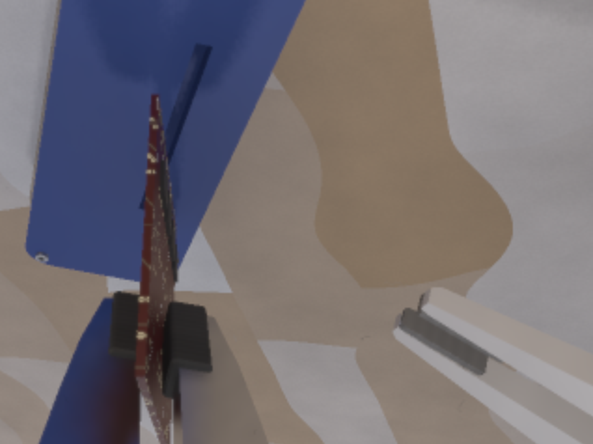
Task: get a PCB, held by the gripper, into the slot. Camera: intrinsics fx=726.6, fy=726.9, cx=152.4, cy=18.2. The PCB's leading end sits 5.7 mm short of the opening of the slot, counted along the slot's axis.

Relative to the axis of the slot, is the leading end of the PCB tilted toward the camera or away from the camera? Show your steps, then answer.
If it were straight, the PCB would be seen about 55° from end-on
It's seen about 62° from end-on
Its rear end leans 62 - 55 = 7° away from the camera, so its leading end points toward the camera
So: toward
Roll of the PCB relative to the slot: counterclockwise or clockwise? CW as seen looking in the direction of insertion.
counterclockwise
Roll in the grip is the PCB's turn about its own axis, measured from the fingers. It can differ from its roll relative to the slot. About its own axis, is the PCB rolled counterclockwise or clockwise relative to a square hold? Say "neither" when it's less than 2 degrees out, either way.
counterclockwise
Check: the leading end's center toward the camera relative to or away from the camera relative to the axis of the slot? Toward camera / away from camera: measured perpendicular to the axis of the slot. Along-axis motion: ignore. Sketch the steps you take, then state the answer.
Leading end at (165, 169), slot at (170, 138)
Gap along the axis ≈ 5.7 mm
Pushed straight in, it lands at (167, 150)
Its miss has a component of 12.2 px away from the camera
Scale that way ≈ 2.51 px/mm
Offset = 12.2 / 2.51 = 4.9 mm
So: away
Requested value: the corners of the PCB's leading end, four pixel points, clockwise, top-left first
(151, 96), (159, 96), (176, 225), (170, 225)
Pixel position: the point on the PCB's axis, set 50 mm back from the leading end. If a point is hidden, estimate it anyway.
(156, 402)
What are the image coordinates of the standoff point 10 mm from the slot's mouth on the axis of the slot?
(167, 173)
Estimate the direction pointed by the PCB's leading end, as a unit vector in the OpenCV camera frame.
[0.05, -0.77, 0.64]
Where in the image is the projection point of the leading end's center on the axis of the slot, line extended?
(169, 158)
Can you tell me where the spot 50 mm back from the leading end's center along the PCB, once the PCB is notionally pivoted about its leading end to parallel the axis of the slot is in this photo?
(143, 392)
